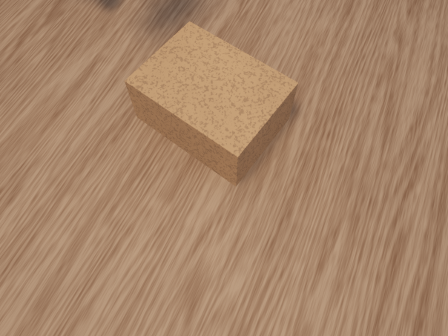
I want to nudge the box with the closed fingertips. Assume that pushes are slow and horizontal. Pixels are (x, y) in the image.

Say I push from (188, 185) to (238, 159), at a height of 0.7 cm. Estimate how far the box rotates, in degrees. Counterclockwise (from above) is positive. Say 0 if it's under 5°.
30
